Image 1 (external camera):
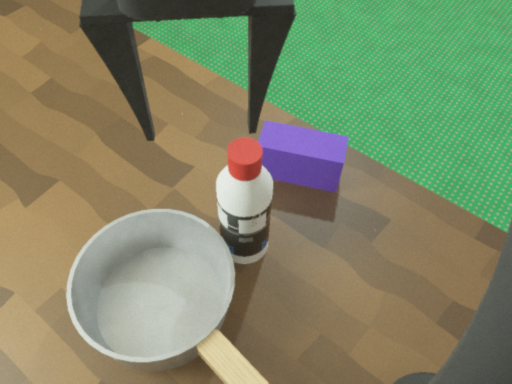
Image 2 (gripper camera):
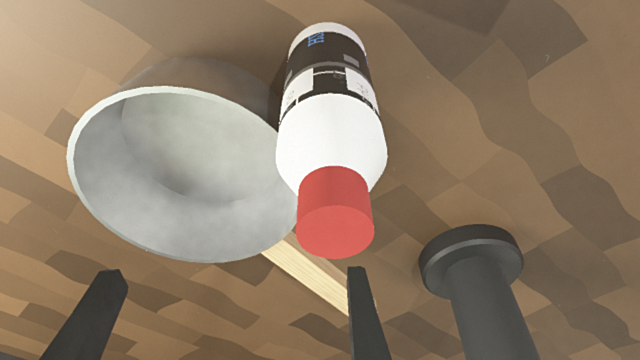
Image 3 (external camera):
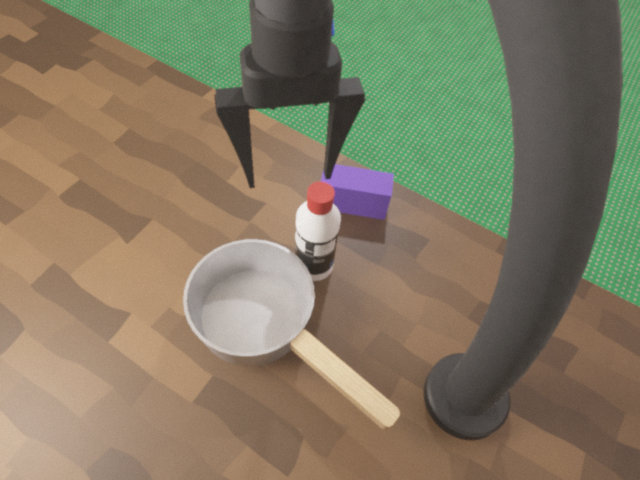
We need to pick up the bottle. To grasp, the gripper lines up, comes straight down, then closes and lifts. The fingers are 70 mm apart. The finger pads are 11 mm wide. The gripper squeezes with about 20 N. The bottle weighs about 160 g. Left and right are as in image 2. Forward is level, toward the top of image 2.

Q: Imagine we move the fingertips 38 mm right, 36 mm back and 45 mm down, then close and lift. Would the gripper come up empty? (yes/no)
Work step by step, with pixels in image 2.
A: Open fingertips: [268, 244] and [422, 242]
Their height above the table: 121 mm
Way in: clear.
Between the pads: nothing. They close 13 mm to the side of it.
Answer: yes
